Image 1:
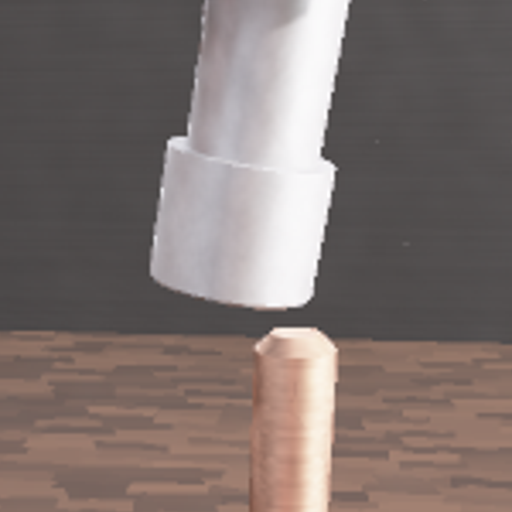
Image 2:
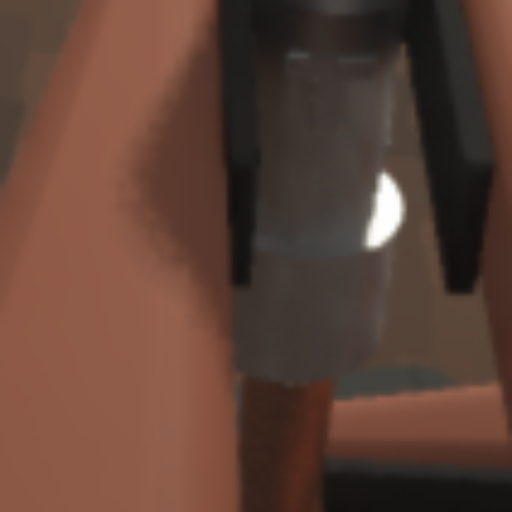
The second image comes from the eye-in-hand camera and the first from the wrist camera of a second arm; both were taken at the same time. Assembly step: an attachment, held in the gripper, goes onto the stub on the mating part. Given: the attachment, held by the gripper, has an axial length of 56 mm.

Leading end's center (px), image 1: (229, 285)
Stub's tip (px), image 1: (296, 332)
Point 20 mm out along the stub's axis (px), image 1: (306, 111)
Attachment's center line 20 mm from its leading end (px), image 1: (266, 65)
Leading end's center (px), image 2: (283, 321)
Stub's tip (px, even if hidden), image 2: (297, 298)
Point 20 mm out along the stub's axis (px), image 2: (315, 119)
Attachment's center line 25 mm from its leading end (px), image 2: (315, 57)
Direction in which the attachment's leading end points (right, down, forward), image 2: [-0.05, 0.87, 0.49]
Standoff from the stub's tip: 4.0 mm
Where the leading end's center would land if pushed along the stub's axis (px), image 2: (280, 355)
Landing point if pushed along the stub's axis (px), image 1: (228, 327)

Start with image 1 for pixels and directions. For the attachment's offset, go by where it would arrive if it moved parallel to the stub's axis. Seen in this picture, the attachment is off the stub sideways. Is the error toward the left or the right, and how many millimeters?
Toward the left, 6.5 mm

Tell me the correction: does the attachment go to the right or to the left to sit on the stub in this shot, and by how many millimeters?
To the right, 6.5 millimeters

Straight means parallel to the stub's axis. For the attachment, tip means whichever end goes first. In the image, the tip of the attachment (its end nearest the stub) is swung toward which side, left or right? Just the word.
left

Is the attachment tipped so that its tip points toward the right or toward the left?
Its tip points toward the left.

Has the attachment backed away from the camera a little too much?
Yes

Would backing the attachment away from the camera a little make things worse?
Yes
